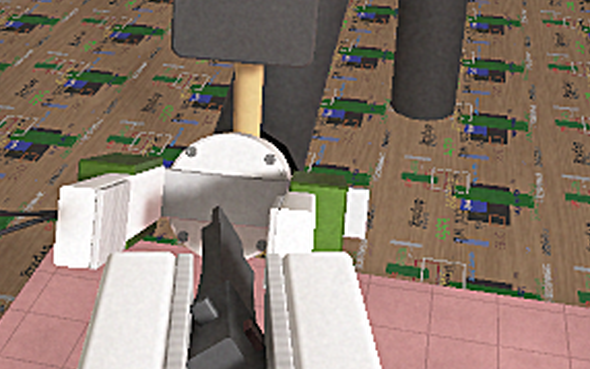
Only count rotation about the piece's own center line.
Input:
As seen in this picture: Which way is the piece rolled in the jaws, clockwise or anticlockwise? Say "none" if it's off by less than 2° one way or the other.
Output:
Anticlockwise
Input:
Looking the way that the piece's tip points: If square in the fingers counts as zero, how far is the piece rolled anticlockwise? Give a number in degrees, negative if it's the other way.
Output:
31
